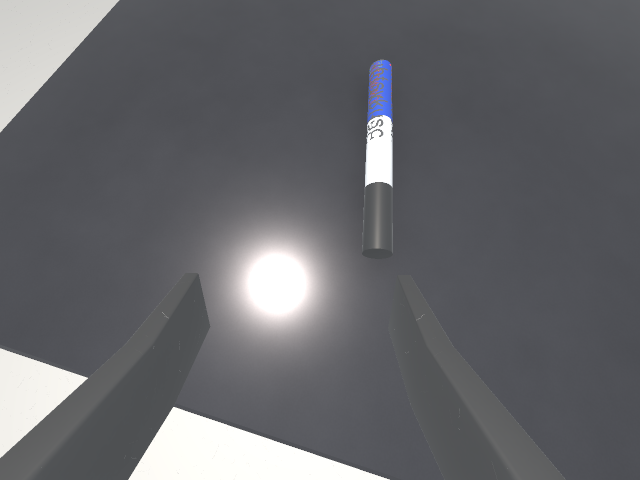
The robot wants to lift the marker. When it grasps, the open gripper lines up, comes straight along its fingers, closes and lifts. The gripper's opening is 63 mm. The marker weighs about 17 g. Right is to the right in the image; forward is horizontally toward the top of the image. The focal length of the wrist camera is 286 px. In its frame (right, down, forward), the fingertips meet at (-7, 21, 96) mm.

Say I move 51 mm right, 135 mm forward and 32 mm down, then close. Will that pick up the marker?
No.

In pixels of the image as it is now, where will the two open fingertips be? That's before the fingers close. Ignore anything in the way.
(338, 91) and (440, 92)

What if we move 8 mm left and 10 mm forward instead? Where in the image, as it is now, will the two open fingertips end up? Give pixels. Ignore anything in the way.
(186, 271) and (366, 273)

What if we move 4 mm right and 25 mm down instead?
(236, 312) and (386, 313)

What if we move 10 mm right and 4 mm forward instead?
(237, 291) and (421, 292)

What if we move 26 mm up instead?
(166, 283) and (418, 285)
